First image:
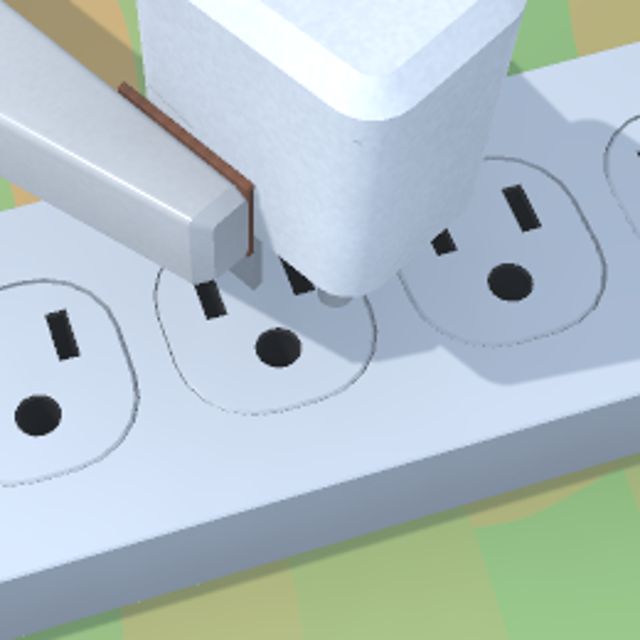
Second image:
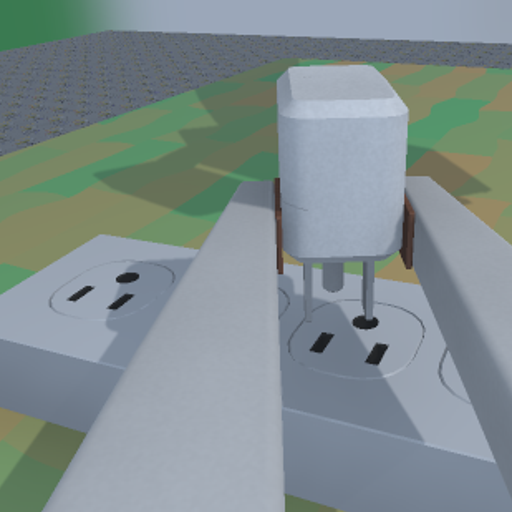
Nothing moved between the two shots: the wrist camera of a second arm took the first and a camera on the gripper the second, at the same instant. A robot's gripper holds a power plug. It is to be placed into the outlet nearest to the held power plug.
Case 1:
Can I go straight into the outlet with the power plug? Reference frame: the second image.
Not yet. Twist the power plug 27 deg clockwise, as seen from its top. Shift the power plug 4.6 mm to the right and 1.7 mm nearer to the camera. Then guide it straight in.
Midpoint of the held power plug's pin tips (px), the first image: (302, 267)
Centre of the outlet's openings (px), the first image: (264, 312)
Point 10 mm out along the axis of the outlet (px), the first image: (268, 267)
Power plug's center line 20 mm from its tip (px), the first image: (310, 162)
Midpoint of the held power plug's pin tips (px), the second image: (335, 301)
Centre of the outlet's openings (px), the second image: (356, 335)
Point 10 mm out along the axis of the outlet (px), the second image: (356, 296)
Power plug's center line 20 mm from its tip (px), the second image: (336, 219)
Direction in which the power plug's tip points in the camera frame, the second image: [0.01, 0.92, 0.39]
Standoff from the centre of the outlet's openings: 7.8 mm
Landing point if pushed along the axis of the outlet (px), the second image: (336, 331)
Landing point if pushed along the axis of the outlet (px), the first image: (297, 302)
